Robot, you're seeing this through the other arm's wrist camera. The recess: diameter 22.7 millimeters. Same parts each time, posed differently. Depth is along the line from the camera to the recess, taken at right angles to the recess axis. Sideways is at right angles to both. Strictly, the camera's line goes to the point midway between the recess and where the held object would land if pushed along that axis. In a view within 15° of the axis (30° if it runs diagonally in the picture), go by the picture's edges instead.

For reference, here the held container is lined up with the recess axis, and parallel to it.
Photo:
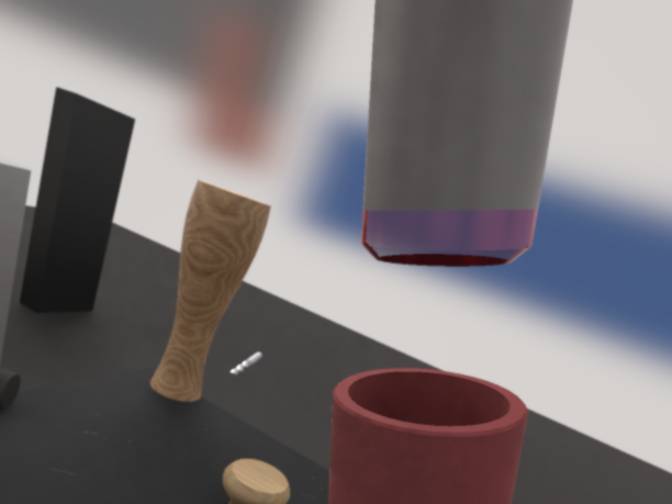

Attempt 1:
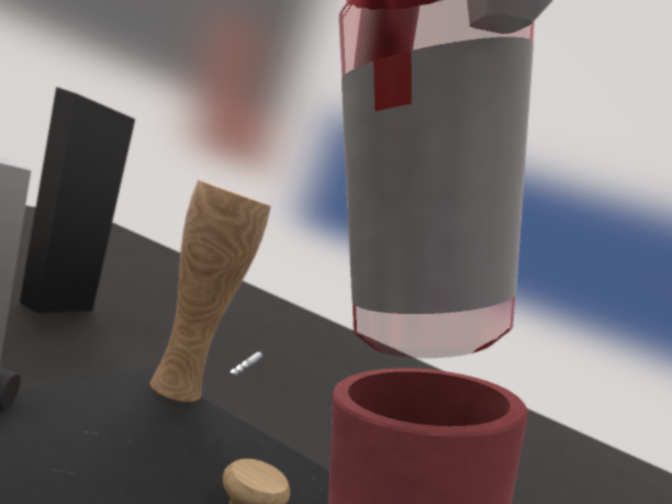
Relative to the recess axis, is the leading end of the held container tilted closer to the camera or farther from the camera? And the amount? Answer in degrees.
farther, 3.4 degrees

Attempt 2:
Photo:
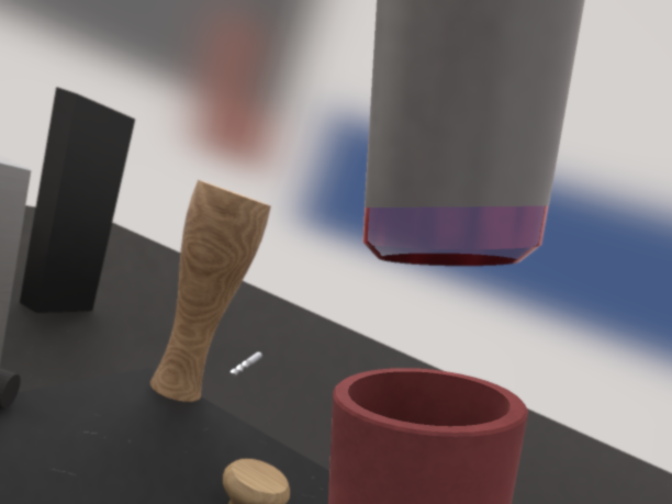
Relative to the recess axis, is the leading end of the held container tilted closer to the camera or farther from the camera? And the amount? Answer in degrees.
0.0 degrees

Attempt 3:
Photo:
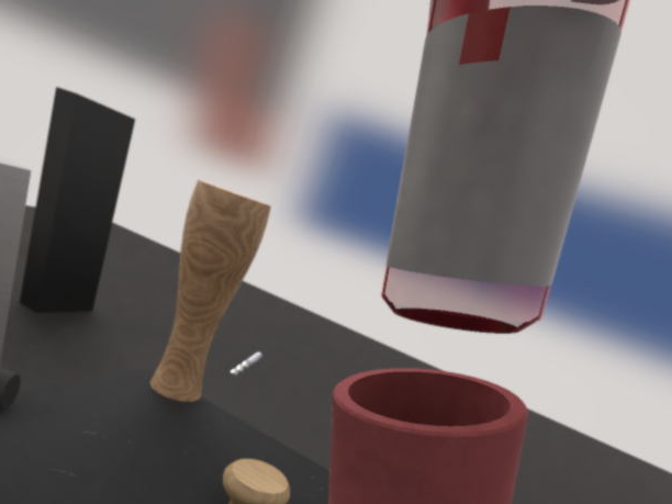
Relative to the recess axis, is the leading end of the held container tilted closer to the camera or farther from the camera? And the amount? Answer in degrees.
closer, 3.3 degrees

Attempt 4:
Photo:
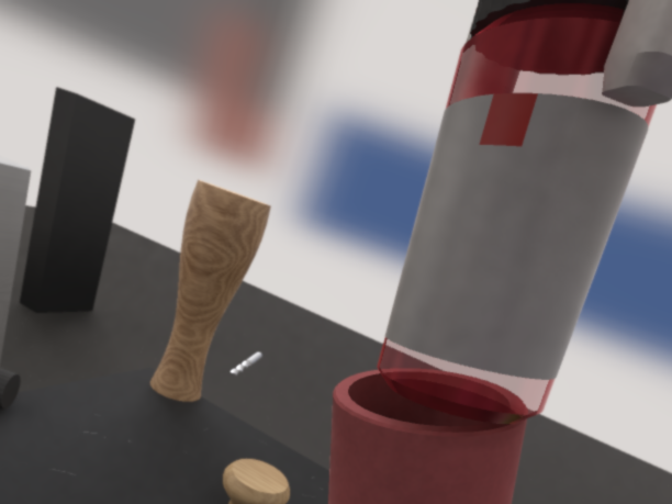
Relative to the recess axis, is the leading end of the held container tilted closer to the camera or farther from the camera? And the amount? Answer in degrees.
closer, 7.1 degrees

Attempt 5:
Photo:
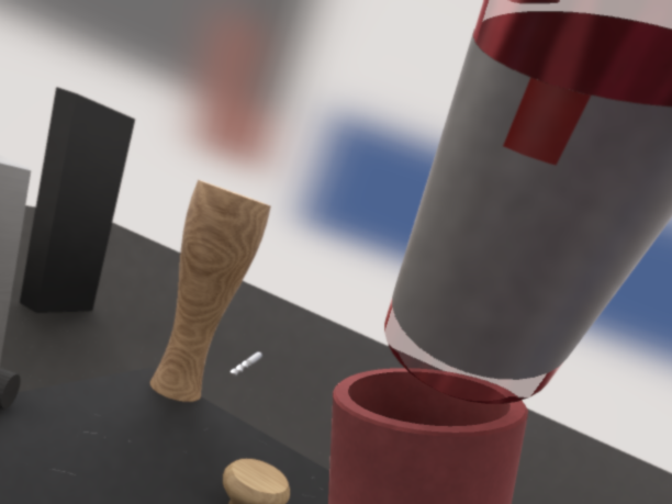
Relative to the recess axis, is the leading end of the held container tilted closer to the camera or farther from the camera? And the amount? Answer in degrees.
farther, 28.1 degrees

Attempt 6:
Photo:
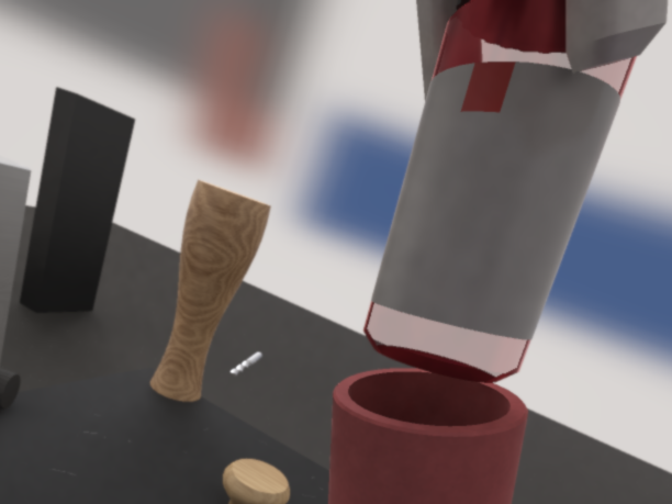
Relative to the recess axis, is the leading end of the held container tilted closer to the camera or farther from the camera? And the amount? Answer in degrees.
closer, 7.3 degrees
